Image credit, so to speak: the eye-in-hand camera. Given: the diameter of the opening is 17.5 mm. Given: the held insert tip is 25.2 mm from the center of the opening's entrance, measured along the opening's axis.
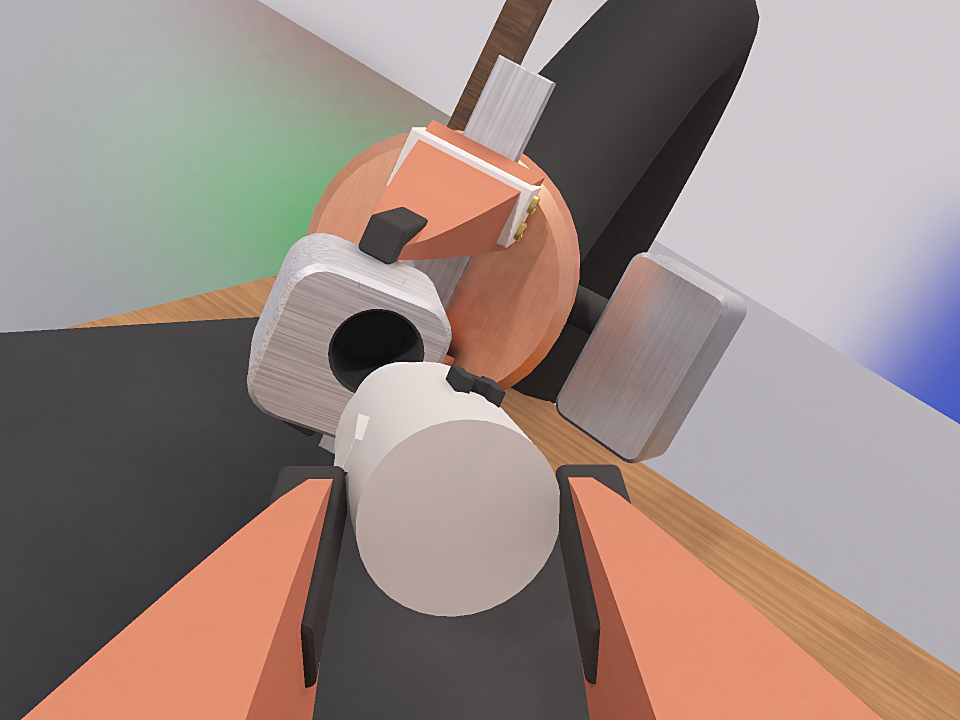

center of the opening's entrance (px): [376, 354]
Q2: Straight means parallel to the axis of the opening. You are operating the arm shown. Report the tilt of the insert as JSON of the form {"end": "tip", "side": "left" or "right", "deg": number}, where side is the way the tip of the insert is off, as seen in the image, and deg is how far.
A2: {"end": "tip", "side": "left", "deg": 5}
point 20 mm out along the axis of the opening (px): [385, 397]
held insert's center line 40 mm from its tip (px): [446, 493]
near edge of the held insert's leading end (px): [391, 364]
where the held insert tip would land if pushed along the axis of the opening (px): [388, 353]
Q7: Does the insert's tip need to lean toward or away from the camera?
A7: It needs to lean toward the camera.
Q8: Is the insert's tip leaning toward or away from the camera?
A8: It's leaning away from the camera.
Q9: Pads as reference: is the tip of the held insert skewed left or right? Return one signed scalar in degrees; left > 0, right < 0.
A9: 12
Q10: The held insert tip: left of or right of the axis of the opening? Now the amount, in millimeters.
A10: right, 2.3 mm
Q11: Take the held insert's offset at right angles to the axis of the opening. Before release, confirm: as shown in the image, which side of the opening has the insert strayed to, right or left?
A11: Right
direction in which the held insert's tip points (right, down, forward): [-0.23, -0.23, 0.95]
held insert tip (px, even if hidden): [400, 408]
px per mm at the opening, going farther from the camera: 4.7
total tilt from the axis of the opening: 10°
